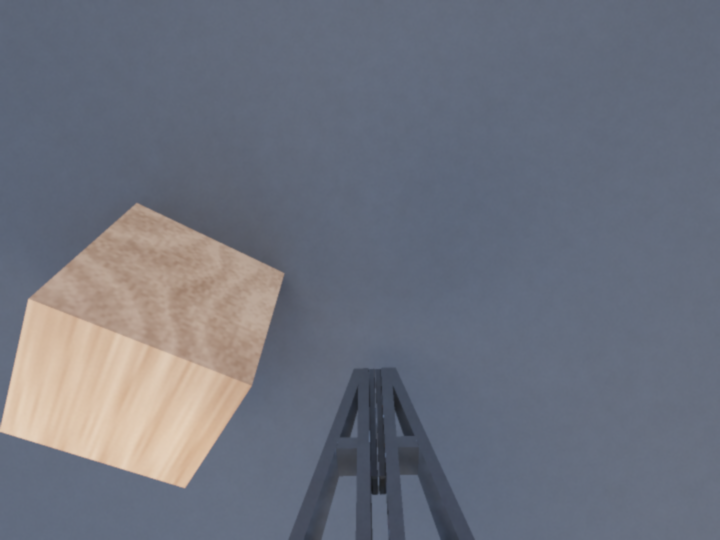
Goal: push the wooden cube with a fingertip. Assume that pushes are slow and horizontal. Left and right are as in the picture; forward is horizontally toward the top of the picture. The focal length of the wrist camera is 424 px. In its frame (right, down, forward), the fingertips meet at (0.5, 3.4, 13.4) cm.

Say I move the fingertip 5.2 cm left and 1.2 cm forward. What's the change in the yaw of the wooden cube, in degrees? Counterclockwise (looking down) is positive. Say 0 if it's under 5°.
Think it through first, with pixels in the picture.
The push goes from (375, 376) to (201, 346).
In the picture, it goes mostly left.
The center of mass is at (160, 342). Projected to the push's height, it's at (164, 335).
The push's line passes through the center of mass.
Pushing left, through the center of mass, slides it with almost no turn.
Answer: 0

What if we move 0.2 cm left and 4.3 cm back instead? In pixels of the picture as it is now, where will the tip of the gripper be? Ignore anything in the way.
(366, 459)

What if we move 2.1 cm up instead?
(376, 433)

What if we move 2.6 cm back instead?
(373, 429)

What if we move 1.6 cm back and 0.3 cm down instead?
(373, 401)
